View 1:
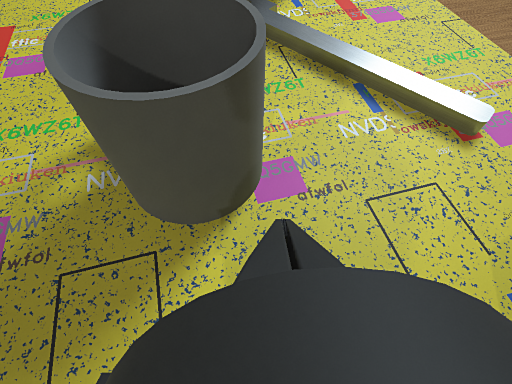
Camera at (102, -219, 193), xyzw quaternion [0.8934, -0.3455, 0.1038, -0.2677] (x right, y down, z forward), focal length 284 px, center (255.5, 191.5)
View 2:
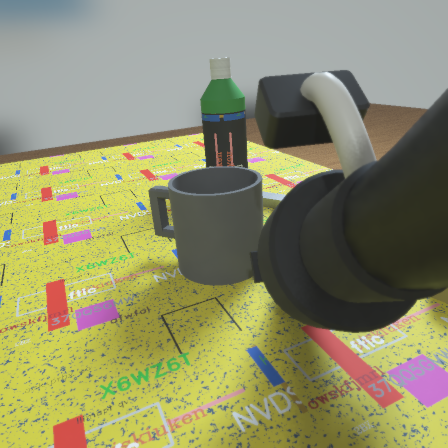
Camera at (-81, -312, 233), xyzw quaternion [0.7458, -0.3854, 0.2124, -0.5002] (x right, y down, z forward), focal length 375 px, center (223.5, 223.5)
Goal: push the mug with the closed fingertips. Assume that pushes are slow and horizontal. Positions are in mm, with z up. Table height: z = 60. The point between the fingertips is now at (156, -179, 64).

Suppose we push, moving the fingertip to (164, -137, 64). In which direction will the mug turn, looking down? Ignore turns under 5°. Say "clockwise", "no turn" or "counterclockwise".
counterclockwise

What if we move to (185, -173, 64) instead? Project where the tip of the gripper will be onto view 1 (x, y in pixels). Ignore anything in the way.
(310, 184)

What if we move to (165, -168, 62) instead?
(279, 201)

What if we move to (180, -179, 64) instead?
(313, 197)

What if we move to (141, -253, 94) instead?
(434, 376)
